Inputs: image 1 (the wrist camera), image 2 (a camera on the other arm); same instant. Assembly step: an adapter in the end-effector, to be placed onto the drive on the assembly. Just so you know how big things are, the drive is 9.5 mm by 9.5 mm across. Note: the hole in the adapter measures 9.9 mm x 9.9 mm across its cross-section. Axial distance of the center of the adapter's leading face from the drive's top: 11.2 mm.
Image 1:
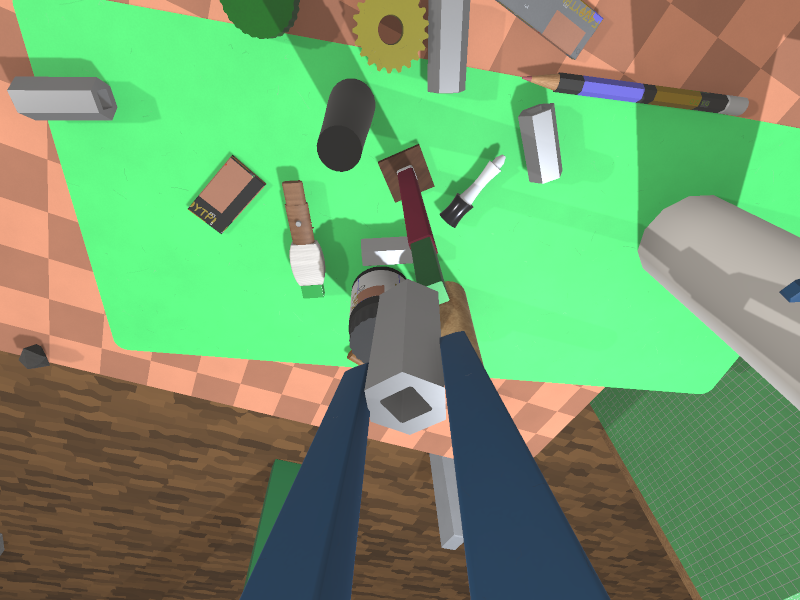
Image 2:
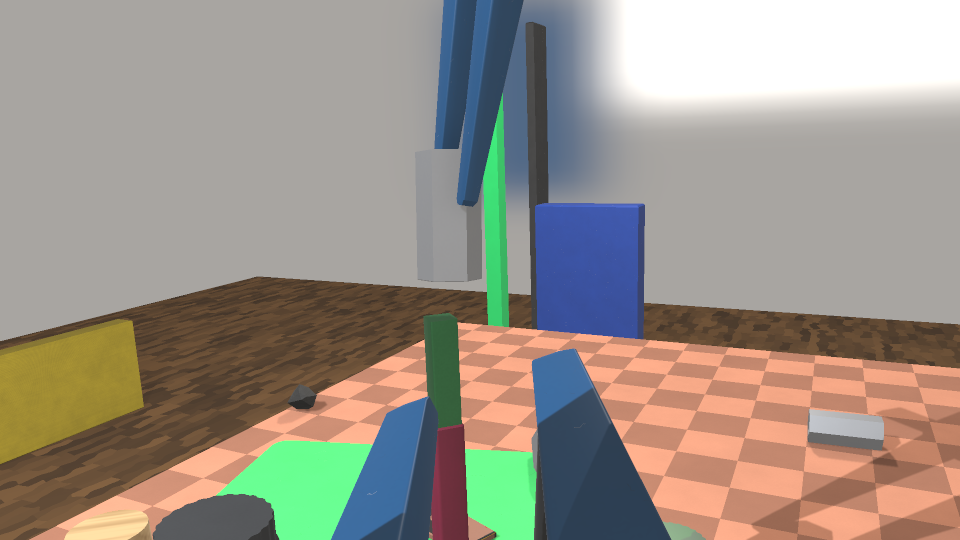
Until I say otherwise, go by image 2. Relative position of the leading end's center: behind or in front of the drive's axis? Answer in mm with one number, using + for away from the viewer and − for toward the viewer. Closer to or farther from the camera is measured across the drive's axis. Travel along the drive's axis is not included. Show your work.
Image 2: leading end at (449, 279), drive at (440, 317)
Image 1: leading end at (410, 306), drive at (433, 295)
Let g be the gap along the axis, d the offset away from image 2's camera, and s the offset to the right in image 2
s ≈ 3.9 mm
In image 2 it looks 13.1 mm out along the axis: 0.97 g + 0.24 d = 13.1
In image 1 it looks -8.7 mm across the axis (right is positive): -0.99 d + 0.14 s = -8.7
Solving: g = 11.2 mm, d = 9.3 mm
=> 9.3

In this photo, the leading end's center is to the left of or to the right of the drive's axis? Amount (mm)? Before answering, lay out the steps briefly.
Leading end at (449, 279), drive at (440, 317)
Gap along the axis ≈ 11.2 mm
Pushed straight on, it lands at (451, 310)
Its miss has a component of 11.3 px to the right
Scale that way ≈ 2.9 px/mm
Offset = 11.3 / 2.9 = 3.9 mm
=> 3.9 mm right

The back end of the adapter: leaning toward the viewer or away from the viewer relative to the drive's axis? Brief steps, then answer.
If it were straight, the adapter would be seen about 79° from end-on
It's seen about 85° from end-on
Its back end leans 85 - 79 = 6° away from the viewer, so its leading end points toward the viewer
=> Away

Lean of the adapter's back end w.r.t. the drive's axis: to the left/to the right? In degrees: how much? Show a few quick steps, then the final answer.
Leading end at (449, 279)
30 mm back along its center line: (448, 192)
If it were straight, that would be at (446, 192)
The difference has a component of 2.7 px to the right
At about 2.92 px/mm, that's 2.7 / 2.92 = 0.9 mm
Its back end leans asin(0.9 / 30) = 2° that way, so its leading end points to the left
=> 2° right

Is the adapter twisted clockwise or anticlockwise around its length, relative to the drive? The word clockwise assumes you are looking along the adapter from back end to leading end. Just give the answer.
Anticlockwise

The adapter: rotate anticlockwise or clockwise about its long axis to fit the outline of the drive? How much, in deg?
13° clockwise
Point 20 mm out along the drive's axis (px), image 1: (441, 328)
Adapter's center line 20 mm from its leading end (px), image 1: (408, 344)
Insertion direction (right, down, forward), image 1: [-0.06, -0.55, 0.83]
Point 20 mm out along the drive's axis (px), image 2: (437, 259)
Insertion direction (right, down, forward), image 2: [0.04, 0.98, 0.19]
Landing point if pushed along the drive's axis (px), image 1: (407, 289)

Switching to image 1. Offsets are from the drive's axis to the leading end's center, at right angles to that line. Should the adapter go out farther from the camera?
Yes

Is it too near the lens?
Yes
